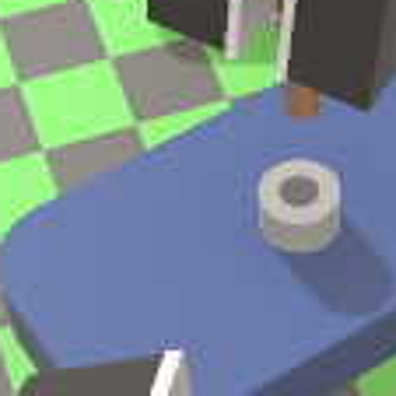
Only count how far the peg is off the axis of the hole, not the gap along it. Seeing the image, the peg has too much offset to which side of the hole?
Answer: The right
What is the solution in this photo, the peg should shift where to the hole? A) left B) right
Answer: A
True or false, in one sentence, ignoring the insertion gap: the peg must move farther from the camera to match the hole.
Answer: False, it must not move farther from the camera.
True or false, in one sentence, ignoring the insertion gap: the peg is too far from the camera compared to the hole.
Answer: True, it is too far from the camera.
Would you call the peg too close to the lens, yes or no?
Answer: No
